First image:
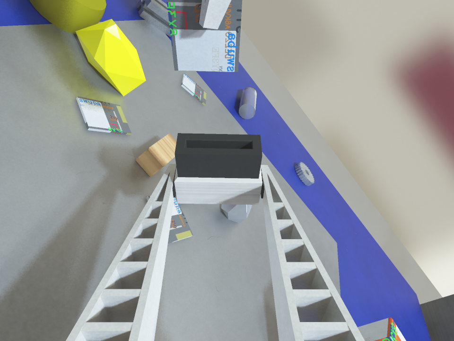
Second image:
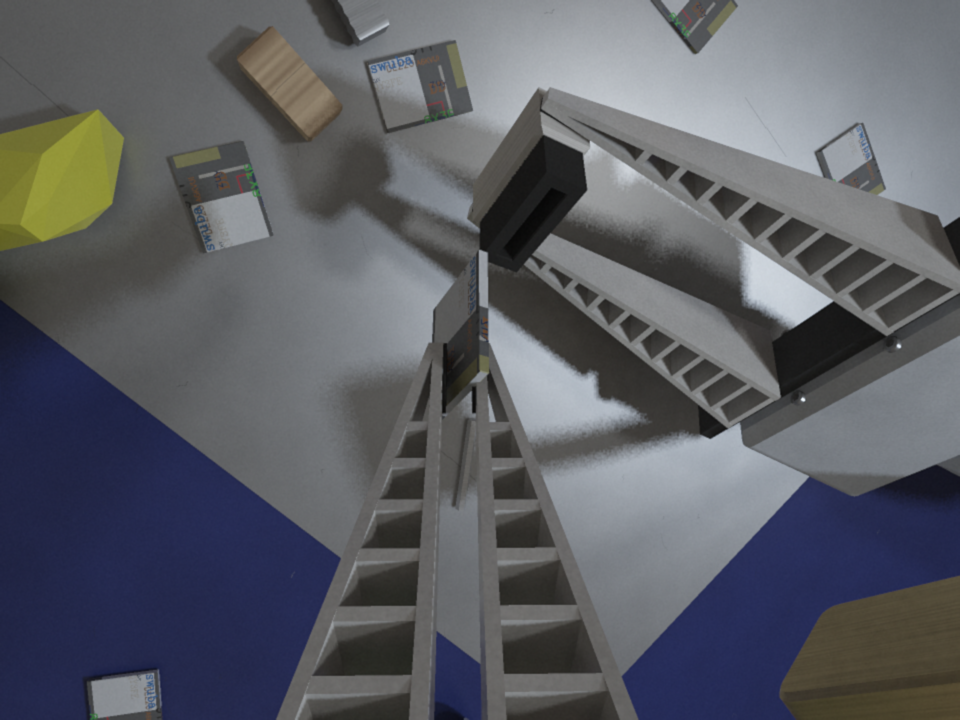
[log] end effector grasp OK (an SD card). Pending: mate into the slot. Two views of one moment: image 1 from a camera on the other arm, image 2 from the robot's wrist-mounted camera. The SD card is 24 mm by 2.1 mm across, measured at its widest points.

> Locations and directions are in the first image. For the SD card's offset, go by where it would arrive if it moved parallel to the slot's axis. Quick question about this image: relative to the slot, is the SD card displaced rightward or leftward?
It's displaced leftward.
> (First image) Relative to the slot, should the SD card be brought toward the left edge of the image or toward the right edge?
It should be brought toward the right edge.
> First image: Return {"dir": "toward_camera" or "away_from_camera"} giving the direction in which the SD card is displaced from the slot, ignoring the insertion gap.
{"dir": "away_from_camera"}
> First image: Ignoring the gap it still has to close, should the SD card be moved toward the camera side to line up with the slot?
Yes
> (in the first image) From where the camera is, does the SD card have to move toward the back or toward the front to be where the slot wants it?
front
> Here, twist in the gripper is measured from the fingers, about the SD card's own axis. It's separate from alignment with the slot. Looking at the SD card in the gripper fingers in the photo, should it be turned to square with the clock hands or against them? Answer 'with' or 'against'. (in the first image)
against
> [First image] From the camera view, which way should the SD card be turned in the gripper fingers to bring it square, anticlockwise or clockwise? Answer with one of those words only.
anticlockwise
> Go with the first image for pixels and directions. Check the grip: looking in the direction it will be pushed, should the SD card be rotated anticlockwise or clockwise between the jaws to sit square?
It should be rotated anticlockwise between the jaws.
